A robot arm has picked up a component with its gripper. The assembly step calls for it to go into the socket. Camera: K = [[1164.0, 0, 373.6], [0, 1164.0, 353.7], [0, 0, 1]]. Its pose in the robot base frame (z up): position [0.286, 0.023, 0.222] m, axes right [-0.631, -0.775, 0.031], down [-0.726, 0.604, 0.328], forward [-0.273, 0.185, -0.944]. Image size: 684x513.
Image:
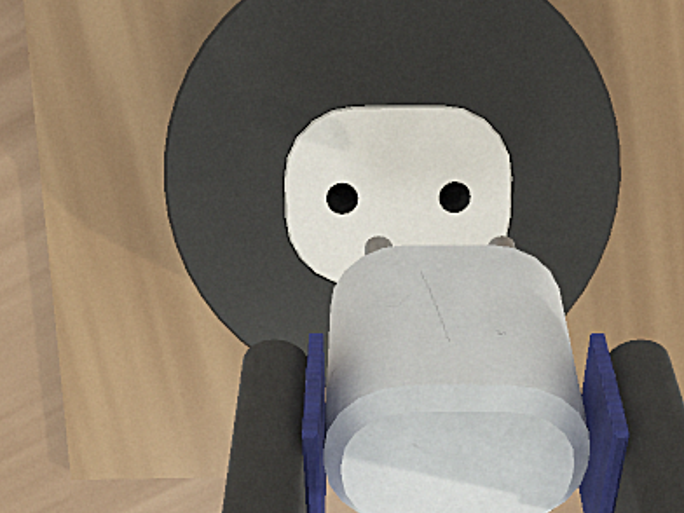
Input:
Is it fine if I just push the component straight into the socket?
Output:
No. Swing the component's back end 20 deg up in the image, pivoting on its tip. Move the component 5.6 mm left and 4.0 mm up in the image. Then guide it straight in.

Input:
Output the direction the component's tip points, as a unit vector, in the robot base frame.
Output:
[0.25, -0.24, -0.94]

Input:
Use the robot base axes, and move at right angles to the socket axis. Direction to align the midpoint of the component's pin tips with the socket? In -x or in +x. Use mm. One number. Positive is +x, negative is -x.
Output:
6.6

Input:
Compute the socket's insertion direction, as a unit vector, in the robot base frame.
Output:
[0.00, 0.00, -1.00]

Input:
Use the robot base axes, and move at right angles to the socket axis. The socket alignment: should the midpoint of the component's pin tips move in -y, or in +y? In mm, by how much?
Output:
1.8 mm +y

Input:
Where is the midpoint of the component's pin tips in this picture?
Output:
(439, 245)

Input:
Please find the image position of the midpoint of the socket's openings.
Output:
(398, 198)

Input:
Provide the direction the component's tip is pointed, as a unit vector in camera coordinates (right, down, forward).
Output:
[0.00, -0.63, 0.77]

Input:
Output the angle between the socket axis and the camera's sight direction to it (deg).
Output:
12

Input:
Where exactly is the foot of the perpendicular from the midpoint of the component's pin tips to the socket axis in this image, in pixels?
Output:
(404, 221)

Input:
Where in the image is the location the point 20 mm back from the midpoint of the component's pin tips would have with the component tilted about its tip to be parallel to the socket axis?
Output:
(451, 280)

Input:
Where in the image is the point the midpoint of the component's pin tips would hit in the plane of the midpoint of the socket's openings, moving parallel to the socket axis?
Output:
(431, 220)
